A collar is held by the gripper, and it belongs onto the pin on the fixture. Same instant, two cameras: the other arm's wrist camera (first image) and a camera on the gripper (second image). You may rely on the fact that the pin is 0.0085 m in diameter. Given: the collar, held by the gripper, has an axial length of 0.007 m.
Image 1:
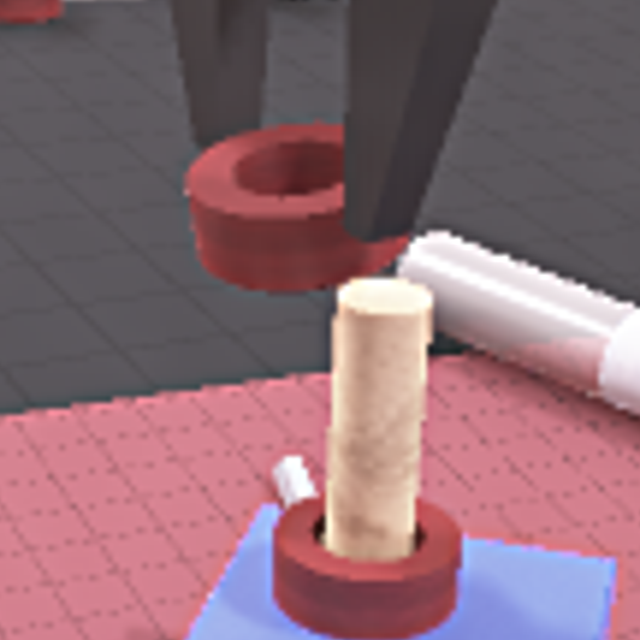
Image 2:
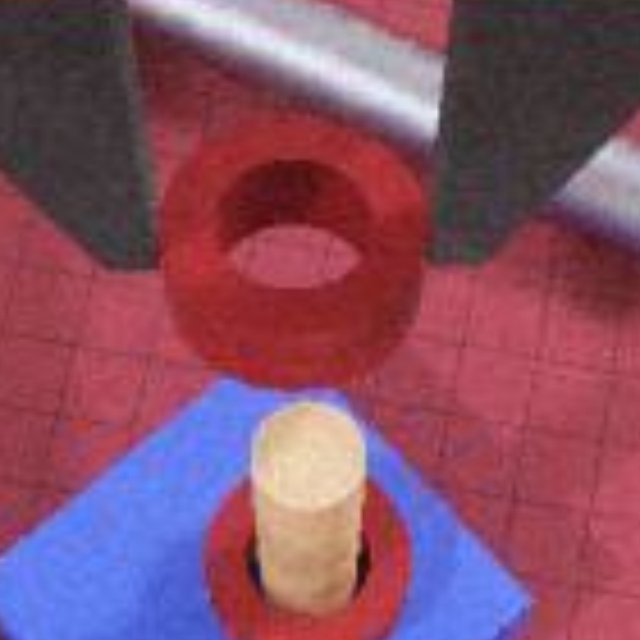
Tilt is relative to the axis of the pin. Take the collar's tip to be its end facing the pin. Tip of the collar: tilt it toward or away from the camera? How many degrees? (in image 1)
Toward, 5.7°
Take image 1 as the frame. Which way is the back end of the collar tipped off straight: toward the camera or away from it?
The back end is tipped toward the camera.
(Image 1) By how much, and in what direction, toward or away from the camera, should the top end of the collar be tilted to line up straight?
5.7° away from the camera
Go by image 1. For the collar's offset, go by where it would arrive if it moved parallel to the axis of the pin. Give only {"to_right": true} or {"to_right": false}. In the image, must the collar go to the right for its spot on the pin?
{"to_right": true}
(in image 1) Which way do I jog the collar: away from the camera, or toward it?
away
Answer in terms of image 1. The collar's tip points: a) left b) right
b
